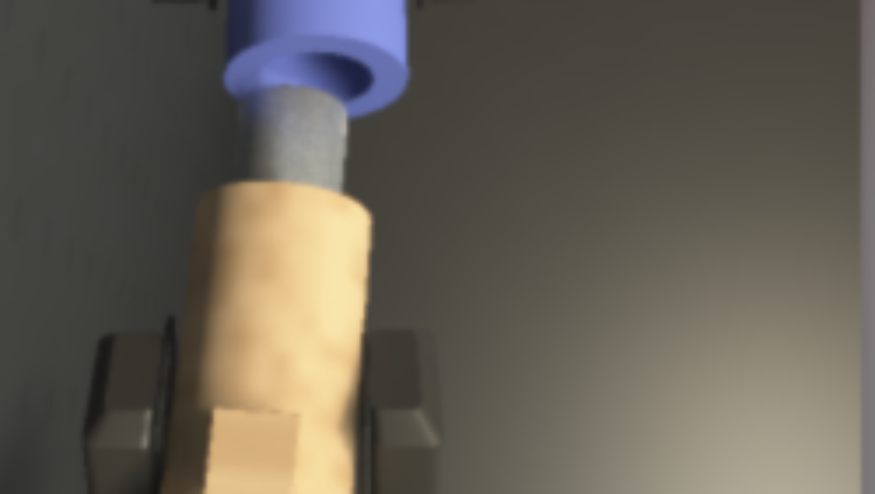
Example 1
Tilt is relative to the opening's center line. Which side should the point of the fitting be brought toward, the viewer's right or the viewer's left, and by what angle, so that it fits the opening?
The viewer's left, 4.6°

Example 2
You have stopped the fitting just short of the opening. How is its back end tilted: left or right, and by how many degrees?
Left, 4.6°

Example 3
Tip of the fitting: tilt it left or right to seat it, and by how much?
Left by 4.6°

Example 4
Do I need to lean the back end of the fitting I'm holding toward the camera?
Yes.

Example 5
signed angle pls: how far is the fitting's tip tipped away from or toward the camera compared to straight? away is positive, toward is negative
-1.9°

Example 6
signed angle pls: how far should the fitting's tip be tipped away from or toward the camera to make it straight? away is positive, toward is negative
+1.9°

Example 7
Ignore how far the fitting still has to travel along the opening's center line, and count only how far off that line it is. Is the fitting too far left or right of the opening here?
left

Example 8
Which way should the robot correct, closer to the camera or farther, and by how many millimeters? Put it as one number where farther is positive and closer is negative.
-3.3 mm

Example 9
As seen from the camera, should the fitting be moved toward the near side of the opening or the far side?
near
